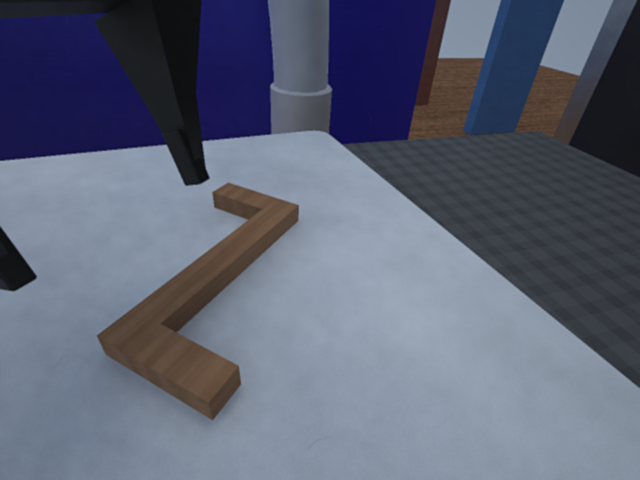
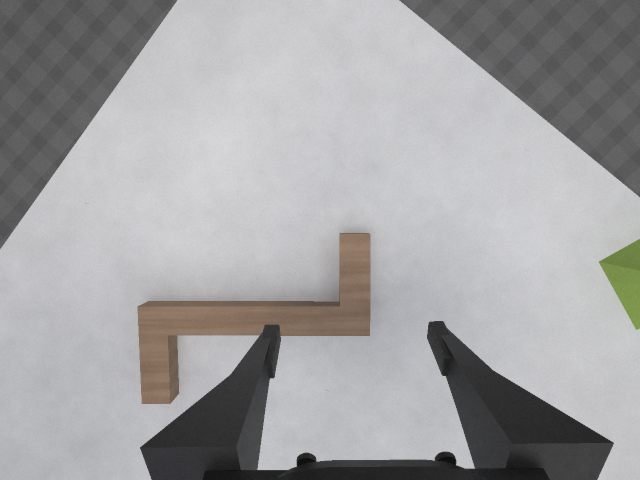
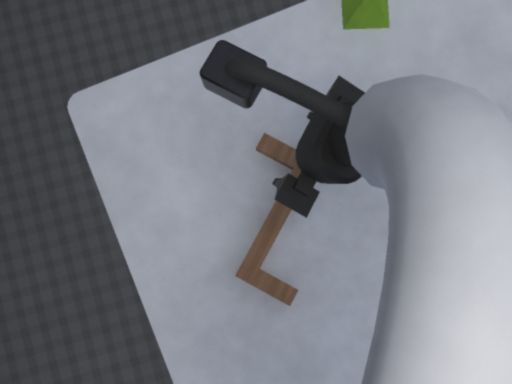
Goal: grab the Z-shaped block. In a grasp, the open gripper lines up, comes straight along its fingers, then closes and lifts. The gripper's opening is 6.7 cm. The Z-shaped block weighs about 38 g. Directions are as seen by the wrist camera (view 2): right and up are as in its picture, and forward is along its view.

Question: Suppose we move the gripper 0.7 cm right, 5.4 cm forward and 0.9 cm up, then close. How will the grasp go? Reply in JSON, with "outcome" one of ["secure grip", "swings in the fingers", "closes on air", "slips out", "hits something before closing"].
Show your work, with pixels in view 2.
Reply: Open fingertips: (302, 294) and (412, 291)
Their height above the table: 2.1 cm
Way in: clear.
Between the pads: nothing. They close 0.6 cm short of it.
Answer: {"outcome": "closes on air"}

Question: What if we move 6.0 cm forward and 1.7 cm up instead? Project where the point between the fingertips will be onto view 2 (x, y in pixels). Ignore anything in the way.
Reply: (344, 279)

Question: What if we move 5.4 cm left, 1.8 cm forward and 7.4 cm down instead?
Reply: (243, 467)

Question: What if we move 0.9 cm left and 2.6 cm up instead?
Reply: (334, 273)

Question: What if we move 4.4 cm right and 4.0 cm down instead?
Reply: (449, 418)
